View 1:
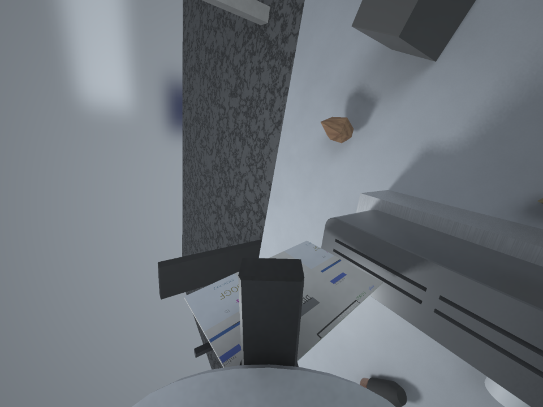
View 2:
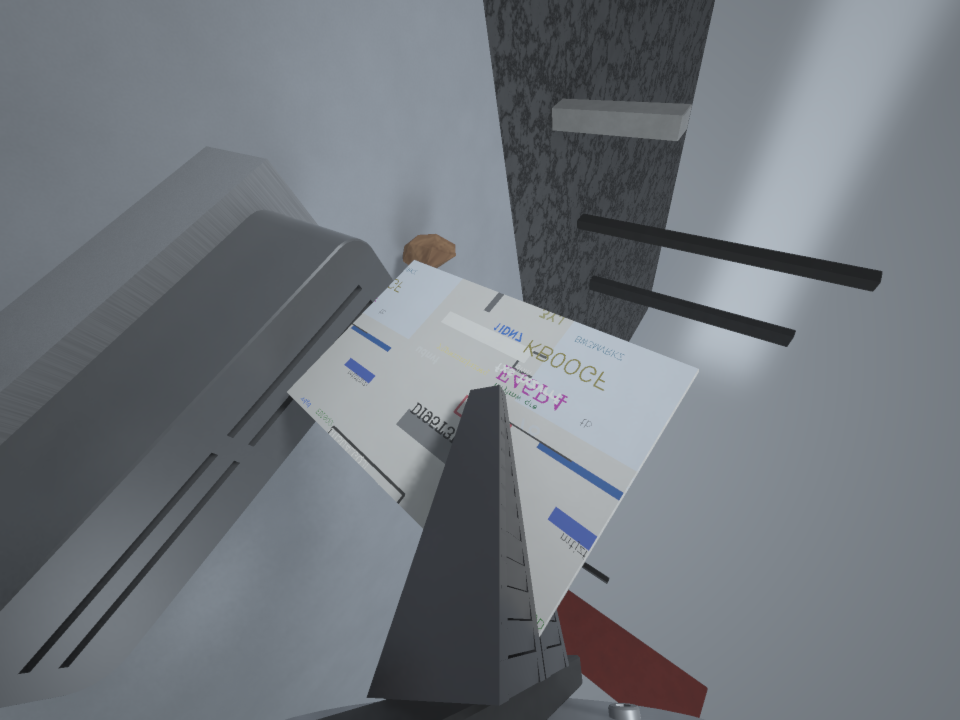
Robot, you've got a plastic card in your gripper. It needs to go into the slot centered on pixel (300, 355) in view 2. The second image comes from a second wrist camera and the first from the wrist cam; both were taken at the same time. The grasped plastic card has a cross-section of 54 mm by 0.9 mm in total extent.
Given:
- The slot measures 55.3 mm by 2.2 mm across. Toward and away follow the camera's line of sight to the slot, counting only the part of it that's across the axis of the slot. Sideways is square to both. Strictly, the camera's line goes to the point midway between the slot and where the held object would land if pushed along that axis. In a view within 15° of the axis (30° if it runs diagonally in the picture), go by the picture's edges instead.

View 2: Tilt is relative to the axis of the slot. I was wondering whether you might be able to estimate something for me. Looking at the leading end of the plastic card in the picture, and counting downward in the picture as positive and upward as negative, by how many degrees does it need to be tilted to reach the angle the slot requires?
+4°

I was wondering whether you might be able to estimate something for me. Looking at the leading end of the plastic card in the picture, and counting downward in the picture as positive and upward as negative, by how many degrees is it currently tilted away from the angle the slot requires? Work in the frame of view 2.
-4°

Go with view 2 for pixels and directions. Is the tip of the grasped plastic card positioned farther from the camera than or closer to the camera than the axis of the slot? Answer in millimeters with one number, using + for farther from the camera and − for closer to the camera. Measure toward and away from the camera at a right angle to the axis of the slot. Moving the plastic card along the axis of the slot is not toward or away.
4.4

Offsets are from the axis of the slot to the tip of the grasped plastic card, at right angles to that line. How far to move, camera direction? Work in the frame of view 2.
4.4 mm toward the camera.

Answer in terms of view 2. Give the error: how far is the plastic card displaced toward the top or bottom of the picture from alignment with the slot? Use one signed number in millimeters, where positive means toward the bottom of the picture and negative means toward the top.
-16.1 mm

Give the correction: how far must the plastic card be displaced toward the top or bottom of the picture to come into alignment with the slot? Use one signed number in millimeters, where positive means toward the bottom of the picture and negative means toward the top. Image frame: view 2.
+16.1 mm

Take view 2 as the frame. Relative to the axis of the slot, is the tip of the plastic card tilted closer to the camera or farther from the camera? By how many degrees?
Farther, 6°

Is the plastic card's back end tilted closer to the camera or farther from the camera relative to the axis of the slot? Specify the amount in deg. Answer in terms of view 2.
Closer, 6°

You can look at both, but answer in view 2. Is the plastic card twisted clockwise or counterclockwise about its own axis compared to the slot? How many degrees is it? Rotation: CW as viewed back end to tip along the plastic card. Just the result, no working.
0°
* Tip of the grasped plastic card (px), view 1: (339, 258)
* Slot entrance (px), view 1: (369, 271)
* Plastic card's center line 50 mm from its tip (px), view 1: (278, 296)
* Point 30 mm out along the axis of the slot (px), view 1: (335, 287)
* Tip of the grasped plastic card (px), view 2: (355, 322)
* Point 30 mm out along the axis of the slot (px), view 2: (369, 397)
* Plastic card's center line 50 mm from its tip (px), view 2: (475, 396)
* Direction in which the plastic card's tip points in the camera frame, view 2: [-0.73, -0.38, 0.57]
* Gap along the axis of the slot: 7.1 mm
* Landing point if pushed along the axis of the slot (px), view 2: (339, 315)
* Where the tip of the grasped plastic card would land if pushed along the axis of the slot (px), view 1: (346, 256)
